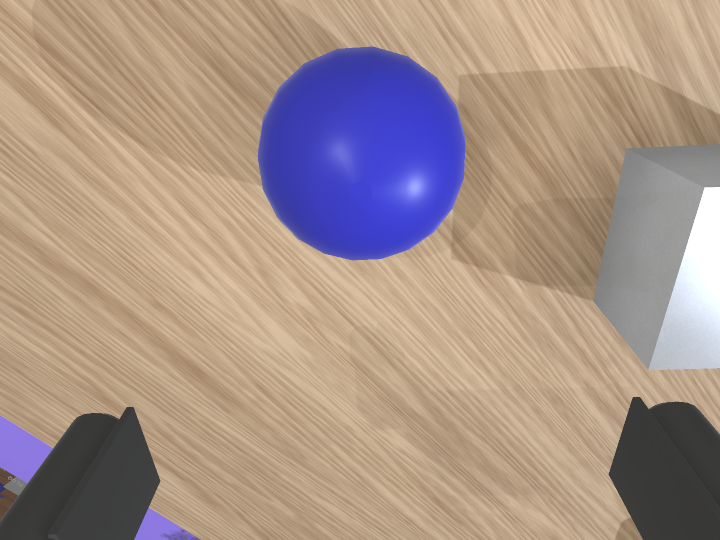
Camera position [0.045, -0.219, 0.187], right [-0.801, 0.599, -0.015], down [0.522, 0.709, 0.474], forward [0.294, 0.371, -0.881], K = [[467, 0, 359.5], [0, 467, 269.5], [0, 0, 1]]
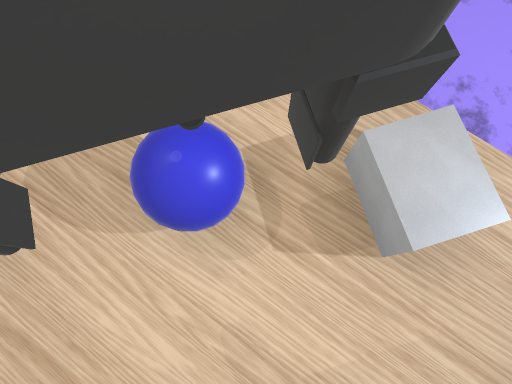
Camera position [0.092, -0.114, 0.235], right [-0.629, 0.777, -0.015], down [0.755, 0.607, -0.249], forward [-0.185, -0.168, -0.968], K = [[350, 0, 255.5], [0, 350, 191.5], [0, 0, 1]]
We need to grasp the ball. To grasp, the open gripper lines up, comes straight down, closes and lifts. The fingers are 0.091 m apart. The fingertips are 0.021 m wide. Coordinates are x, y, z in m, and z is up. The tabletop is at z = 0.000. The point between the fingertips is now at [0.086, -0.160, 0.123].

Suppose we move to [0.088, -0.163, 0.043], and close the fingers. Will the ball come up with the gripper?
No.

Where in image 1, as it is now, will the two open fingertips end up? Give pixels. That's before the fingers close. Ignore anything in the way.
[233, 255] and [498, 247]

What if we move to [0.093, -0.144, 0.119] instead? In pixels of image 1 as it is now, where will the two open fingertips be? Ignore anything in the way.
[188, 483] and [605, 476]

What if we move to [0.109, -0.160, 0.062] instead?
[180, 322] and [460, 315]
